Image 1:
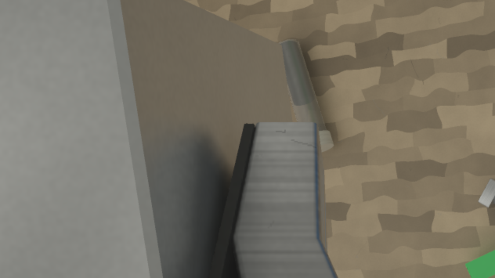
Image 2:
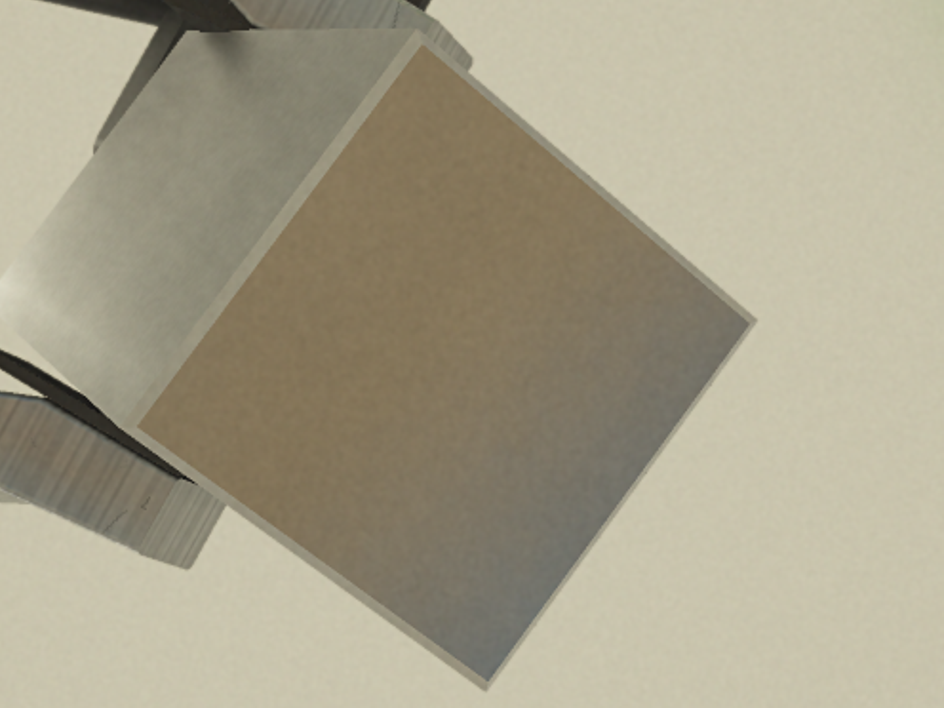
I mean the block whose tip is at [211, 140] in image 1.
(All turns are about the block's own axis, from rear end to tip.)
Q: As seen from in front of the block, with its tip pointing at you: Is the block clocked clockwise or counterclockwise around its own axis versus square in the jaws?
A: clockwise

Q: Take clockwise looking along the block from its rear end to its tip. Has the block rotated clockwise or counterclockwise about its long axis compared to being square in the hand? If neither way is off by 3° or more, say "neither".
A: counterclockwise
